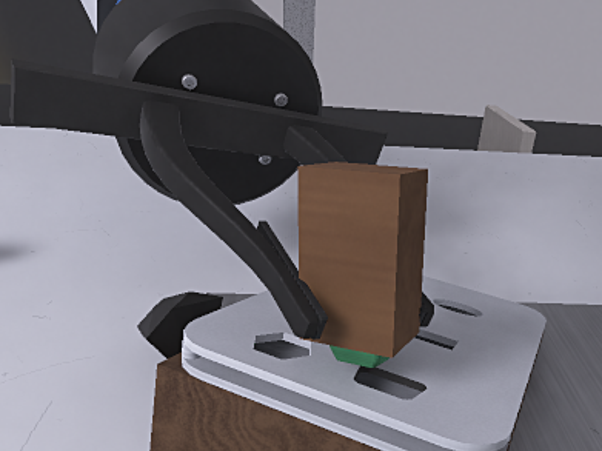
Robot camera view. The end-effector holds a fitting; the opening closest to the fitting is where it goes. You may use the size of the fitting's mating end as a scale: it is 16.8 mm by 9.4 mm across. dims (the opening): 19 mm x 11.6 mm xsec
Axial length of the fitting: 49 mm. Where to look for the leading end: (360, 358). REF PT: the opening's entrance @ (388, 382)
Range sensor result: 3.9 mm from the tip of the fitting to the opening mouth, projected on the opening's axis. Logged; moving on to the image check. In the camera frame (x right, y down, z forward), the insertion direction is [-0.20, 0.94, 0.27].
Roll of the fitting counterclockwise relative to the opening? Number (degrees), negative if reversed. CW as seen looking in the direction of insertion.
-2
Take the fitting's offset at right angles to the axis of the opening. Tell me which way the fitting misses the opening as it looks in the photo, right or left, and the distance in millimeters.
Left, 8.2 millimeters
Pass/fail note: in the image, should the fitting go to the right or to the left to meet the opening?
To the right
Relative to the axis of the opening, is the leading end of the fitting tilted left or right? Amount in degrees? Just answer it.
9 deg right
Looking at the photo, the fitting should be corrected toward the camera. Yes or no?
Yes
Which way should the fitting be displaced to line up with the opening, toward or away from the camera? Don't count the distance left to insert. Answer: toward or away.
toward
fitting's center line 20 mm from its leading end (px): (362, 285)
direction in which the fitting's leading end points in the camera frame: [-0.04, 0.96, 0.27]
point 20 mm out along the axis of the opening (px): (403, 310)
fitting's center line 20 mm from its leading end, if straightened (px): (374, 286)
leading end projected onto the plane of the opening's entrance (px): (357, 372)
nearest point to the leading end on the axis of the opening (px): (391, 368)
